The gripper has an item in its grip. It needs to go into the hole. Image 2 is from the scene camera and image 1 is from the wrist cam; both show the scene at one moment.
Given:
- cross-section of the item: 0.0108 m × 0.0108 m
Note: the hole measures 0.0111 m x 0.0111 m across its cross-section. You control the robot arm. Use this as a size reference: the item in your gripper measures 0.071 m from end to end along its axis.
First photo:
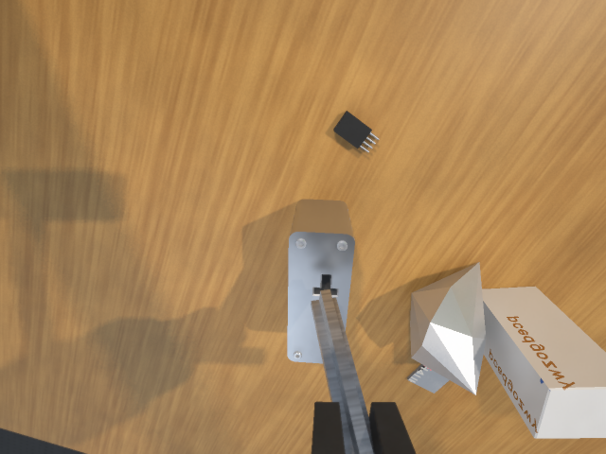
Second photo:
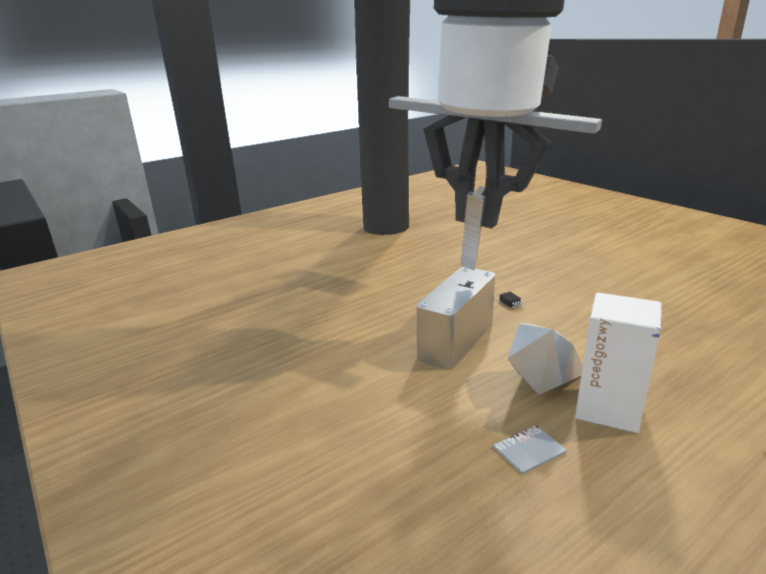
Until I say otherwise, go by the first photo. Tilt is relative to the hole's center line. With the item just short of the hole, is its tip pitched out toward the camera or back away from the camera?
Out toward the camera

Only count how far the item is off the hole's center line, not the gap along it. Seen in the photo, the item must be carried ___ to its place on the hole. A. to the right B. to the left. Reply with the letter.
A

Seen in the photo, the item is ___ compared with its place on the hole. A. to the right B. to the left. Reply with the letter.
B

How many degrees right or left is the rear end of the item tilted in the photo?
12° right.

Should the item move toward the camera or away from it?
away
